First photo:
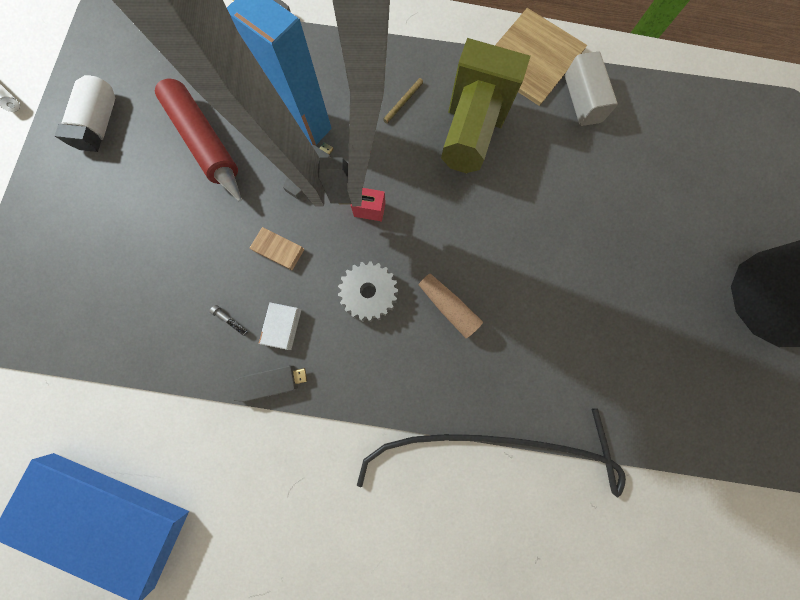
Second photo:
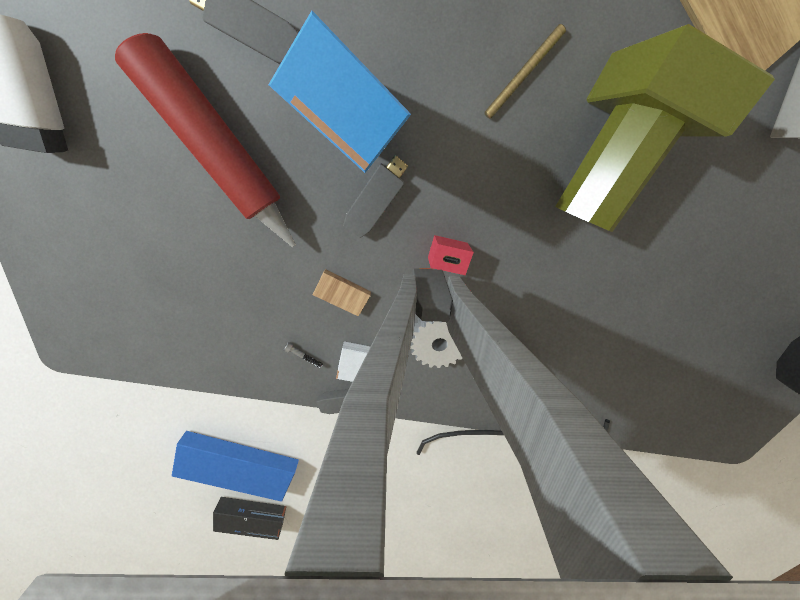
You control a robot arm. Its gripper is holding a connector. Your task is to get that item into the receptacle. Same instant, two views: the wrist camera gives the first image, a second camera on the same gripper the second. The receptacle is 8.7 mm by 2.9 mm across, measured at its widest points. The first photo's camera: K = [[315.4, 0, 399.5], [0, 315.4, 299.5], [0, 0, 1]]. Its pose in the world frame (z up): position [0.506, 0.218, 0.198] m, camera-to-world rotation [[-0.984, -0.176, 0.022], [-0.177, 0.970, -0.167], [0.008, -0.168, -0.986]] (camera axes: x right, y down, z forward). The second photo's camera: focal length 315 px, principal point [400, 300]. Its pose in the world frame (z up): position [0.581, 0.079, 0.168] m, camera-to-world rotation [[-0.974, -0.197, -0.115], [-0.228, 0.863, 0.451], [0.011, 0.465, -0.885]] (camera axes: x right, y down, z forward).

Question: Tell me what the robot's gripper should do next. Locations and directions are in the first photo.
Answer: Tilt the connector's back end 2° to the far side, pivoting on its leading end. Twist it 10° clockwise, as seen from its back end. Shift the connector 14 mm right and 1 mm to the far side. Then push it straight in.
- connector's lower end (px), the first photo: [344, 202]
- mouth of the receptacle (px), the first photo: [367, 198]
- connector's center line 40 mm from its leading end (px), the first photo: [332, 166]
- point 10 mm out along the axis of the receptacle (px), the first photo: [366, 190]
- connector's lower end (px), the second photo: [425, 270]
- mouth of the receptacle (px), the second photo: [451, 260]
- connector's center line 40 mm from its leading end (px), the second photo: [435, 311]
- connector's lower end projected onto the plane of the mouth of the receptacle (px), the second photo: [425, 267]
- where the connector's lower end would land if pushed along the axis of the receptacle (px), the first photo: [345, 205]
